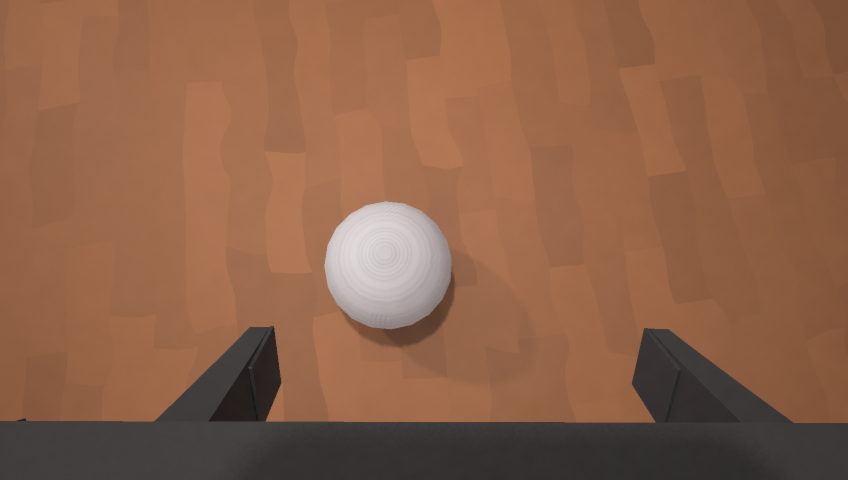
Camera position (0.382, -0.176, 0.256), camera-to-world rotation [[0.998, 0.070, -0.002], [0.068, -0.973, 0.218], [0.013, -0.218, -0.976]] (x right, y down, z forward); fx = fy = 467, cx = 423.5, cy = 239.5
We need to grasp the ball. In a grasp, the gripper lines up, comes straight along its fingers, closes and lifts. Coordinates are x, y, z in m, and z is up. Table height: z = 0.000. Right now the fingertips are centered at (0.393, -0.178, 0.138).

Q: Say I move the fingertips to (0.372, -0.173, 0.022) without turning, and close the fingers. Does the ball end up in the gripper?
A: No

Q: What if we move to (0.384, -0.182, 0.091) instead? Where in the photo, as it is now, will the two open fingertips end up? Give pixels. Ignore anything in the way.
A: (291, 362) and (549, 363)

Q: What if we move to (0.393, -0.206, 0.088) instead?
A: (310, 438) and (571, 439)
